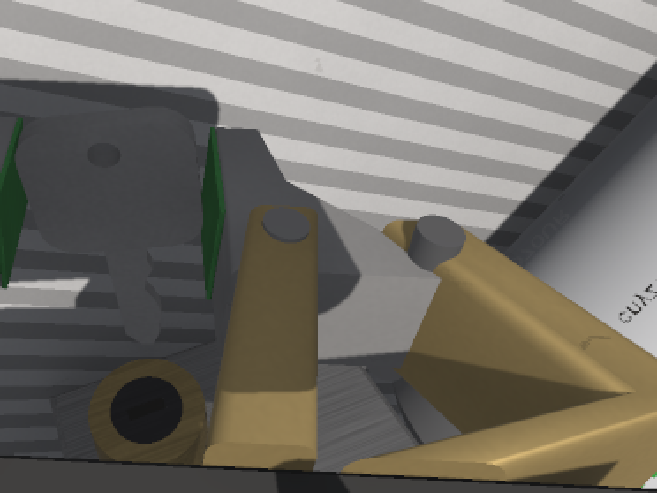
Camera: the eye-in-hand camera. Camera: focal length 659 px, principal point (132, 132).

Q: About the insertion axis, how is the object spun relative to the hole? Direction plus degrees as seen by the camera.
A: CW 19°

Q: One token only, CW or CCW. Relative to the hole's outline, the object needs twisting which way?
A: CCW

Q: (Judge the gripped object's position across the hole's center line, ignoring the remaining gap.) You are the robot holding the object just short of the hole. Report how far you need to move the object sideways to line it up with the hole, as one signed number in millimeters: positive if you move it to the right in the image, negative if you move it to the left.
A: -2 mm

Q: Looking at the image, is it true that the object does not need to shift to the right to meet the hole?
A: Yes

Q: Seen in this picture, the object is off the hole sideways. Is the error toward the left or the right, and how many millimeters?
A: Toward the right, 2 mm

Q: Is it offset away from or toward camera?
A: Away

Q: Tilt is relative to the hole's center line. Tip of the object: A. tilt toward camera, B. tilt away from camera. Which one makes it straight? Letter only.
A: A

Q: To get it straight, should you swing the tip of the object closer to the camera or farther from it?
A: closer
